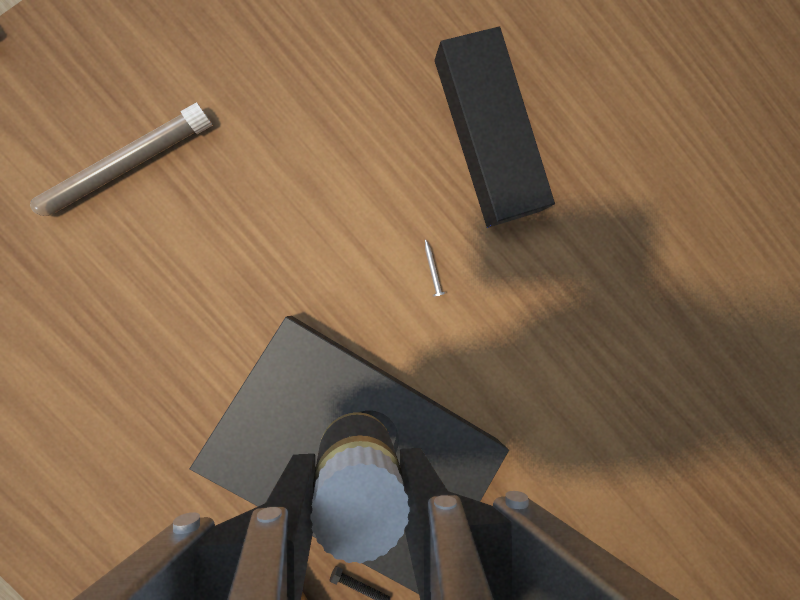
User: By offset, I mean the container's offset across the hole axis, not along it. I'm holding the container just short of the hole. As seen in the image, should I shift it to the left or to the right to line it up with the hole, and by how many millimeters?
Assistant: To the right, 5 mm

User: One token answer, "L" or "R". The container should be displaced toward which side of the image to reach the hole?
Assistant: R

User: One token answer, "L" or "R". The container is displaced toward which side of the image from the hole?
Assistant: L

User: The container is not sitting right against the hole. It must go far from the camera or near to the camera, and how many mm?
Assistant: Far from the camera, by 8 mm.
